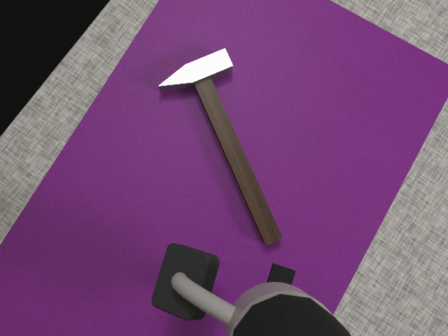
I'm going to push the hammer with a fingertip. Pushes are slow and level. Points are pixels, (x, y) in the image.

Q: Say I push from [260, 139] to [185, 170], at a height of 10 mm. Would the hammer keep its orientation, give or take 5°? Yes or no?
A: No
